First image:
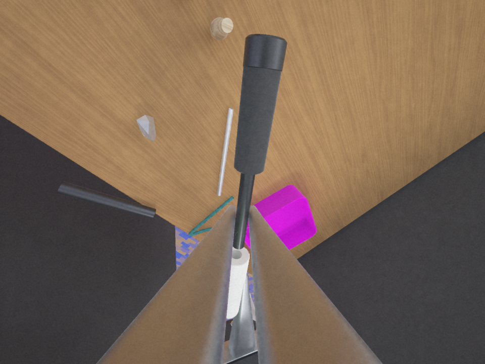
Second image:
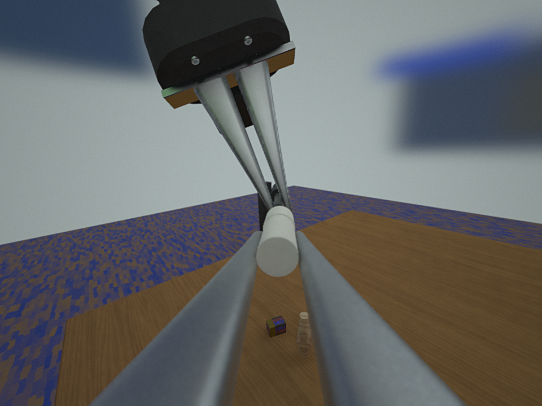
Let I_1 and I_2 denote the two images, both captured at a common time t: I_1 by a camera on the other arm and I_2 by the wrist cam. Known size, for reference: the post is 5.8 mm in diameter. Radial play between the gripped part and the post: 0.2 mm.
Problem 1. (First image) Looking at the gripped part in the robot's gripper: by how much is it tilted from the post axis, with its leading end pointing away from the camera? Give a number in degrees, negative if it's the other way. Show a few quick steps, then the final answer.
Leading end at (236, 254)
30 mm back along its center line: (230, 290)
If it were straight, that would be at (231, 289)
The difference has a component of 1.2 px towards the camera
At about 1.6 px/mm, that's 1.2 / 1.6 = 0.7 mm
Its tail end leans asin(0.7 / 30) = 1° that way, so its leading end points away from the camera
Answer: 1

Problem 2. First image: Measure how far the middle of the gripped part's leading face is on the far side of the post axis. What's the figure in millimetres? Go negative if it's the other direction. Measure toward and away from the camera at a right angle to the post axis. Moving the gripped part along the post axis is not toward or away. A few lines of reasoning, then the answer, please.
The first image: leading end at (236, 254), post at (238, 246)
The second image: leading end at (279, 219), post at (277, 209)
Let g be the gap along the axis, d the offset away from the first image's camera, and s the offset to the right in the first image
s ≈ -0.4 mm
In the first image it looks 4.0 mm out along the axis: 0.69 g - 0.72 d = 4.0
In the second image it looks 5.3 mm out along the axis: 0.23 g + 0.87 d - 0.43 s = 5.3
Solving: g = 9.4 mm, d = 3.4 mm
Answer: 3.4
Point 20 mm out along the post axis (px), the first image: (234, 273)
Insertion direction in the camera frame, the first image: [0.11, -0.88, -0.47]
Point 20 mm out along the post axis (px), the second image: (277, 218)
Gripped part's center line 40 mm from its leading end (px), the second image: (277, 248)
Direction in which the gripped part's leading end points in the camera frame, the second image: [0.06, -0.18, 0.98]
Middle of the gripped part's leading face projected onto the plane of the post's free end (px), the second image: (279, 214)
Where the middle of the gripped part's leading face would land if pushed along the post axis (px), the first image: (237, 241)

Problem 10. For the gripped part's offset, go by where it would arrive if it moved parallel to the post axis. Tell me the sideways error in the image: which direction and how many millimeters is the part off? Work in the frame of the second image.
Right, 1.0 mm

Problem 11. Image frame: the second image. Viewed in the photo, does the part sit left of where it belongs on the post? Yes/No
No
